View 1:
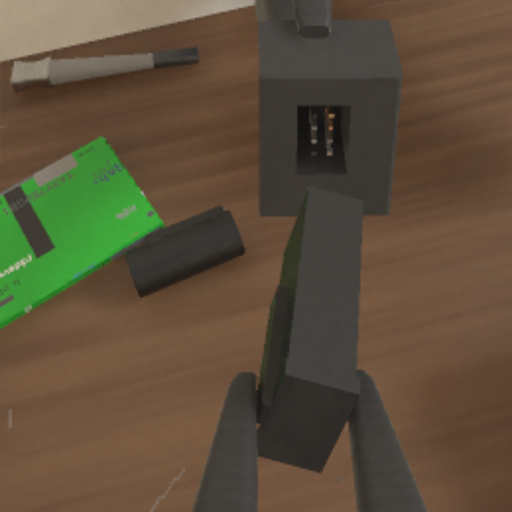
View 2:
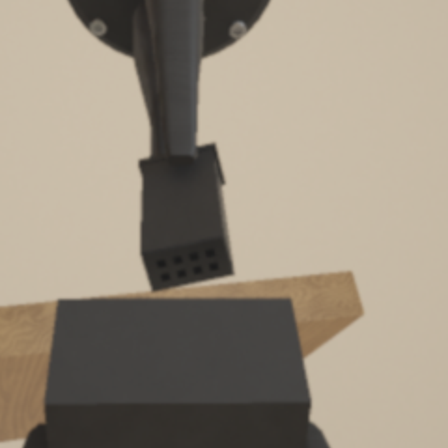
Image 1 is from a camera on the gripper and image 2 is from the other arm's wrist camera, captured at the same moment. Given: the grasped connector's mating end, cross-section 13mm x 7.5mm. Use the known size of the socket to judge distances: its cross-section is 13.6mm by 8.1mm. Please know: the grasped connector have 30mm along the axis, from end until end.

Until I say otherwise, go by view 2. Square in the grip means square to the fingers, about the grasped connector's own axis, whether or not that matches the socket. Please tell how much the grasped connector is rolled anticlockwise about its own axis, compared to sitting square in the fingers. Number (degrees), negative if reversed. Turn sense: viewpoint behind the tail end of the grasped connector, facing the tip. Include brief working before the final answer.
Across its tip, its midline runs from [145, 274] to [230, 256]
Square in the fingers, that would run from [144, 264] to [230, 266]
So it's rolled about 16° clockwise
Answer: -16
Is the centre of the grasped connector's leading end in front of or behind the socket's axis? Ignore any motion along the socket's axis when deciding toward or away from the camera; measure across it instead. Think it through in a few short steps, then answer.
View 2: tip at [187, 265], socket at [188, 359]
View 1: tip at [322, 226], socket at [323, 140]
Let g be the gap along the axis, d the offset away from view 2's camera, and s the offset to the right in view 2
s ≈ 0.6 mm
In view 2 it looks 13.5 mm out along the axis: 0.75 g - 0.66 d = 13.5
In view 1 it looks -1.3 mm across the axis (right is positive): -0.99 d + 0.17 s = -1.3
Solving: g = 19.2 mm, d = 1.4 mm
Answer: behind
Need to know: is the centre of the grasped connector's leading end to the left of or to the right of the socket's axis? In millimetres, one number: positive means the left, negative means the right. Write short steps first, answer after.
Tip at [187, 265], socket at [188, 359]
Gap along the axis ≈ 19.1 mm
Pushed straight in, it lands at [193, 366]
Its miss has a component of 4.5 px to the right
Scale that way ≈ 7.69 px/mm
Offset = 4.5 / 7.69 = 0.6 mm
Answer: -0.6
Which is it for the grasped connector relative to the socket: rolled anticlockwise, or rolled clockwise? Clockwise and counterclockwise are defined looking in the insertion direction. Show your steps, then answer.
Across its tip, its midline runs from [145, 274] to [230, 256]
Matched to the socket, that would run from [144, 265] to [230, 265]
So it's rolled about 14° clockwise
Answer: clockwise
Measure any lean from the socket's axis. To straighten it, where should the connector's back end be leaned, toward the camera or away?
It should be leaned toward the camera.
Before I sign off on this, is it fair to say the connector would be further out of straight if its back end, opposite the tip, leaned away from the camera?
Yes
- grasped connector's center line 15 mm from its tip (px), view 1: [314, 313]
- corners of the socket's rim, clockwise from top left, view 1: [297, 105], [351, 105], [347, 174], [296, 174]
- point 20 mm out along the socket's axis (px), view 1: [333, 234]
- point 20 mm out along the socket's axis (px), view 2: [183, 254]
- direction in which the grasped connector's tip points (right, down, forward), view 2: [0.01, 0.40, -0.92]
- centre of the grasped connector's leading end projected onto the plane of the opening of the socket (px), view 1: [314, 137]
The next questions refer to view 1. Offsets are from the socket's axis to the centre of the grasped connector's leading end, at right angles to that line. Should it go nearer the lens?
No
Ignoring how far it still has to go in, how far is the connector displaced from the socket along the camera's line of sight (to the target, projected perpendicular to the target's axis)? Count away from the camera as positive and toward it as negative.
-0.8 mm
